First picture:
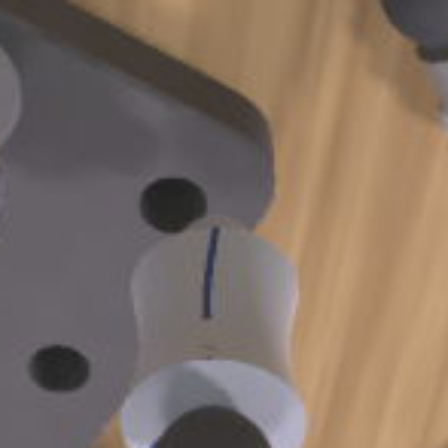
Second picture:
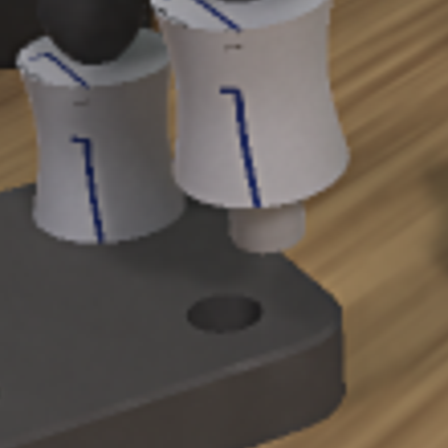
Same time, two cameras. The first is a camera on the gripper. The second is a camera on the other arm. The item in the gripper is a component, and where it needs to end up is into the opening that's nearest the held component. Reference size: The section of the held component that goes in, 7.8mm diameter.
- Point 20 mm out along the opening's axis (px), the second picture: (213, 141)
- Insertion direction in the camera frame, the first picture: [0.01, -0.64, 0.77]
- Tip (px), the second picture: (268, 234)
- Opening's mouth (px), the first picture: (173, 205)
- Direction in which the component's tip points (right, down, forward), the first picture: [0.01, -0.70, 0.72]
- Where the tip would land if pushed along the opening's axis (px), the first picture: (215, 193)

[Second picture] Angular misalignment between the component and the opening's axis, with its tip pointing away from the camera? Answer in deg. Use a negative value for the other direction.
3.6
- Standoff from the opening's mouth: 10 mm
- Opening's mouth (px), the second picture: (224, 313)

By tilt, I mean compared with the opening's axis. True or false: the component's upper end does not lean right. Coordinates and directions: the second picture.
true
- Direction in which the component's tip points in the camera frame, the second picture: [0.07, 0.89, 0.44]

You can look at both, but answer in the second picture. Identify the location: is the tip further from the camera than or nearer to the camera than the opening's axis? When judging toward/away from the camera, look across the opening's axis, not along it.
Nearer
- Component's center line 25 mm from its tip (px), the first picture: (213, 404)
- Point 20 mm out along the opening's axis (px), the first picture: (168, 310)
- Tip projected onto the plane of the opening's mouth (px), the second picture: (273, 316)
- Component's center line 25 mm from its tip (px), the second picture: (245, 16)
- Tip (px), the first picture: (215, 241)

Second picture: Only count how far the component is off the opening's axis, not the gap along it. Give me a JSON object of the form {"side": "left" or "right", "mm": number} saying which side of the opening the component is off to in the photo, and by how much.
{"side": "right", "mm": 5}
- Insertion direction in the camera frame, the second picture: [0.03, 0.92, 0.38]

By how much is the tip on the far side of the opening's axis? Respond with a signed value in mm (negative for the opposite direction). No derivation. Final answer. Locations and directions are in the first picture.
-2
